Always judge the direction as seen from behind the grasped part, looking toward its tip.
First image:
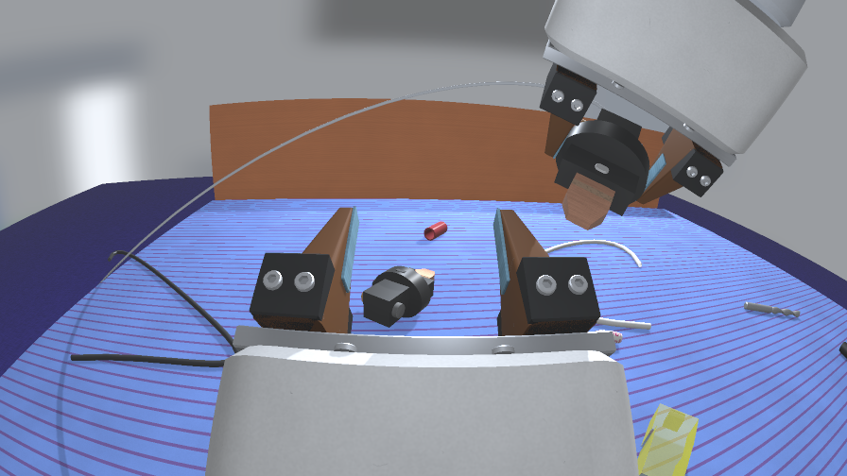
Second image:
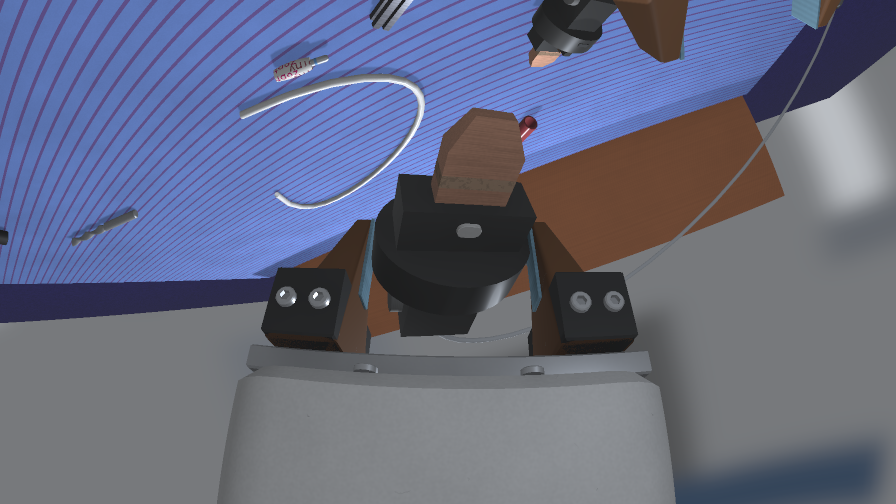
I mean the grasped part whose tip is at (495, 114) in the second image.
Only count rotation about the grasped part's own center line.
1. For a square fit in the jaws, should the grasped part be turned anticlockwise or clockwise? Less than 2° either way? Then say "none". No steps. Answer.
anticlockwise

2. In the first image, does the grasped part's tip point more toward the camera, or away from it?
toward

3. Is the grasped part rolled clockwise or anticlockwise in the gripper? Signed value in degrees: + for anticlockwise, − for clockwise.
-10.8
